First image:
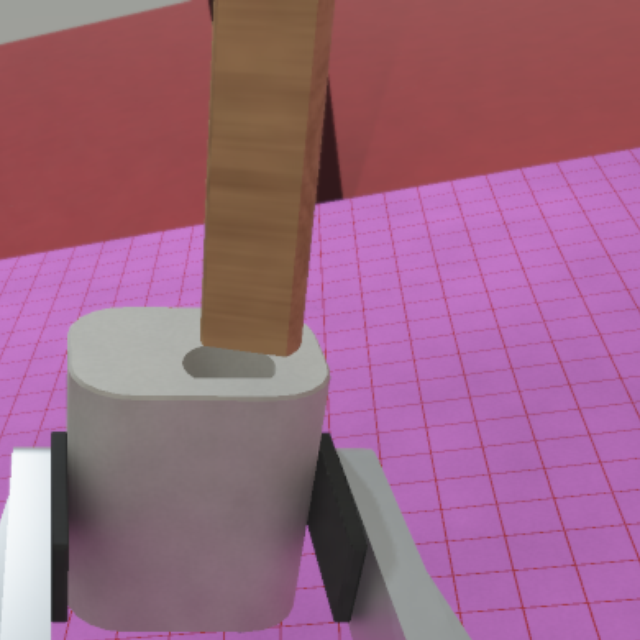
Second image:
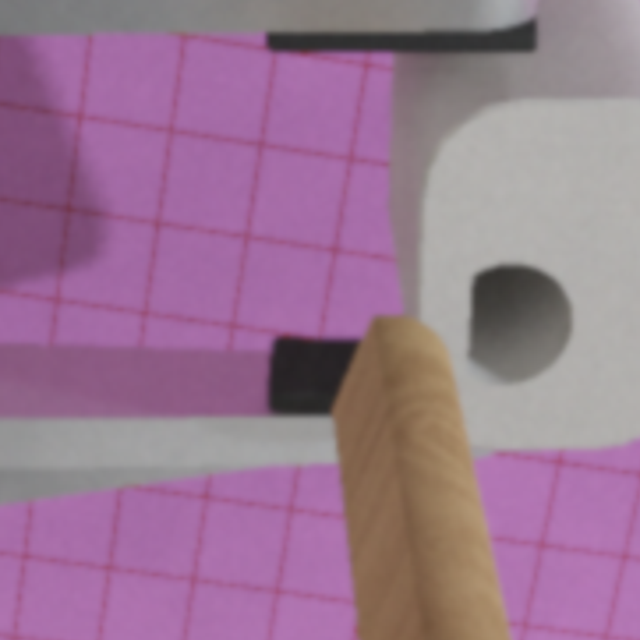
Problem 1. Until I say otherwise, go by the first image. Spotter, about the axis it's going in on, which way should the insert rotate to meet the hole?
Counterclockwise
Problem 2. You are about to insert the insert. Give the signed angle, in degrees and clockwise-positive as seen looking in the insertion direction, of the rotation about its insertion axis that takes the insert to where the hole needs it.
-21°
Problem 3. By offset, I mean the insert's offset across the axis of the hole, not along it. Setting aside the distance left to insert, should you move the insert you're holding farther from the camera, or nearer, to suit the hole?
Farther
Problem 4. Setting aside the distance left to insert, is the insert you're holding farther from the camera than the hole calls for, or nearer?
Nearer
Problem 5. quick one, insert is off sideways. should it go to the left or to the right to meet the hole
to the left
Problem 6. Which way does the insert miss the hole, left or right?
right
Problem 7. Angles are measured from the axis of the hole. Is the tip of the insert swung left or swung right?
It's swung right.
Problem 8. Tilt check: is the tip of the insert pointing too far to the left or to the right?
right
